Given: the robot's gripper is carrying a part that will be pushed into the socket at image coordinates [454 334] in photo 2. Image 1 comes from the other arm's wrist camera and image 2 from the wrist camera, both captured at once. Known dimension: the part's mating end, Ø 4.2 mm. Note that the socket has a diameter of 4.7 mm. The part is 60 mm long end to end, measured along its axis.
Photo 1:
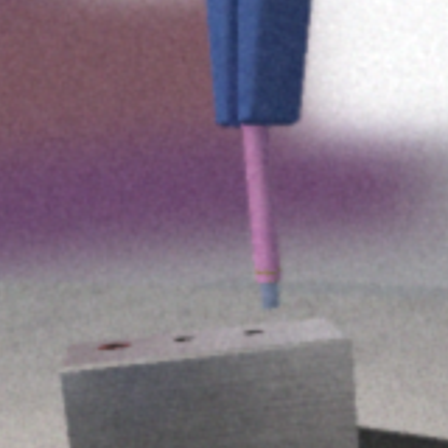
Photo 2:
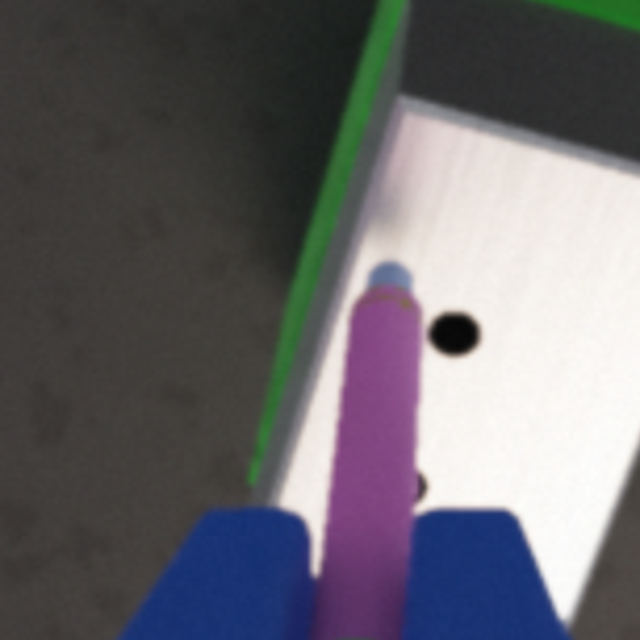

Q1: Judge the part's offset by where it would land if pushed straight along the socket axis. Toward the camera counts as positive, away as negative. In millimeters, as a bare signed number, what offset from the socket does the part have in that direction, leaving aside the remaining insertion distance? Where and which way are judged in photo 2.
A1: 7.0
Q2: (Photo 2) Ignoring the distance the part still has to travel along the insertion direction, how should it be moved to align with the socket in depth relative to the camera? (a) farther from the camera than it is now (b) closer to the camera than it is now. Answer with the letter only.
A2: a
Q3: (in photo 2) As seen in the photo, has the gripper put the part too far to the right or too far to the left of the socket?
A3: It has put it too far to the left.
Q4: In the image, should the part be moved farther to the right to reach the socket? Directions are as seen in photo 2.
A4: Yes
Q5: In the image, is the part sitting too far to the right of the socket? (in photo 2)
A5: No
